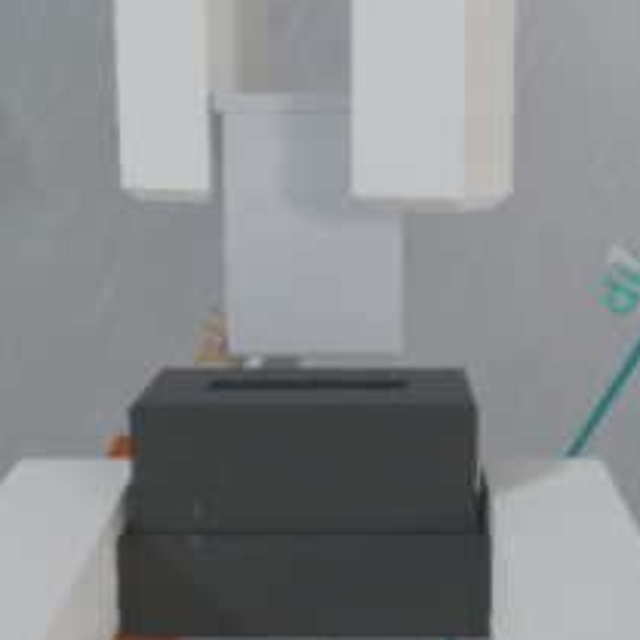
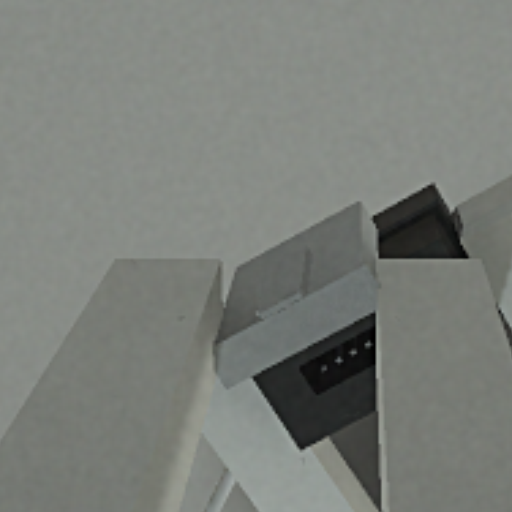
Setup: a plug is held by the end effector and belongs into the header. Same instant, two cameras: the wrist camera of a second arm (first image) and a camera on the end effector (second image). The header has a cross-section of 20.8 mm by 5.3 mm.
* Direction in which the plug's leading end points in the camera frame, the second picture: [-0.01, -0.28, 0.96]
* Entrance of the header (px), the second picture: (368, 348)

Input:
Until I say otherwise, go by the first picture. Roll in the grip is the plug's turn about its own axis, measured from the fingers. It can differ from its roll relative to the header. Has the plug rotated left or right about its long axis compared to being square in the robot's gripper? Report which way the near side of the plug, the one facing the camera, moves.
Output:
Right

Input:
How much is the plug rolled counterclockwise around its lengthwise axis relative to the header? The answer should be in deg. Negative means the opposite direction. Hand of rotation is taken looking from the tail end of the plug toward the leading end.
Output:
-1
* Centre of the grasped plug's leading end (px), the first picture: (316, 353)

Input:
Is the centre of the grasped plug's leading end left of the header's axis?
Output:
No
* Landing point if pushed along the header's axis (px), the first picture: (316, 354)
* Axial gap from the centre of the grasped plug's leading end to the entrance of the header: 0.1 mm

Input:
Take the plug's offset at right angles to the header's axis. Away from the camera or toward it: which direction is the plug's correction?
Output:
Toward the camera.

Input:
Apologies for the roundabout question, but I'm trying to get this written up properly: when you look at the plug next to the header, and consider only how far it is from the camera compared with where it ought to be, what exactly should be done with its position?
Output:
Move it closer to the camera
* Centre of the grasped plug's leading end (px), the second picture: (305, 248)
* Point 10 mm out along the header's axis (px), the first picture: (307, 289)
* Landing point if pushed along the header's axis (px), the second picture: (305, 248)
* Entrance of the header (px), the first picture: (308, 384)
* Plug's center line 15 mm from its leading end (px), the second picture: (301, 284)
